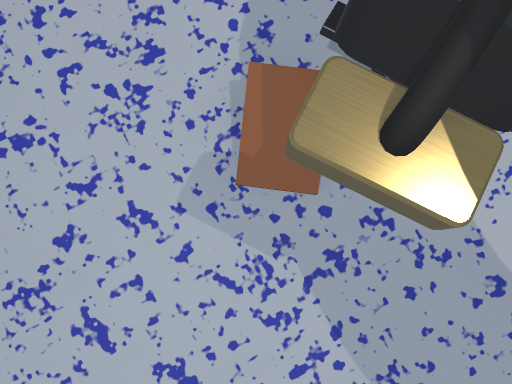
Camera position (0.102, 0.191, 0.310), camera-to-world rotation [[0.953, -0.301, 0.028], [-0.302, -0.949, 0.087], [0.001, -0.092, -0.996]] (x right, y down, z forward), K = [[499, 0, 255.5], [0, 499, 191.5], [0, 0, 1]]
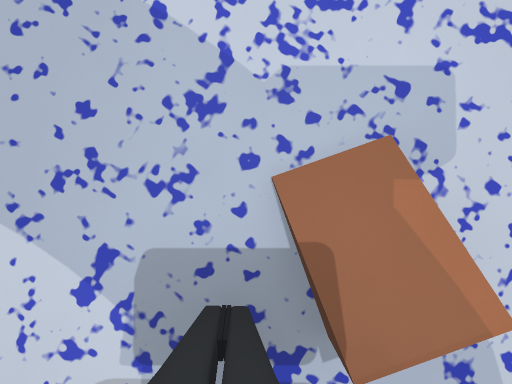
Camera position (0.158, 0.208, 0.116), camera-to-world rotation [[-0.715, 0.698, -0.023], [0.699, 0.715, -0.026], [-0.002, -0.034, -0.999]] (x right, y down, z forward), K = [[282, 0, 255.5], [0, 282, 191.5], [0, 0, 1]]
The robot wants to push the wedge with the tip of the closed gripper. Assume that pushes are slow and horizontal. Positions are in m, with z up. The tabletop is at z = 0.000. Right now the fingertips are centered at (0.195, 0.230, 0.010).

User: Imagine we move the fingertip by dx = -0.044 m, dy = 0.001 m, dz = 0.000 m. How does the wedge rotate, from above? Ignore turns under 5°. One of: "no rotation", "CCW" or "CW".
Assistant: CW

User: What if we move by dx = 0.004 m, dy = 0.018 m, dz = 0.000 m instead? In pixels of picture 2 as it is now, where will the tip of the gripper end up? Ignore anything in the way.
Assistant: (252, 357)
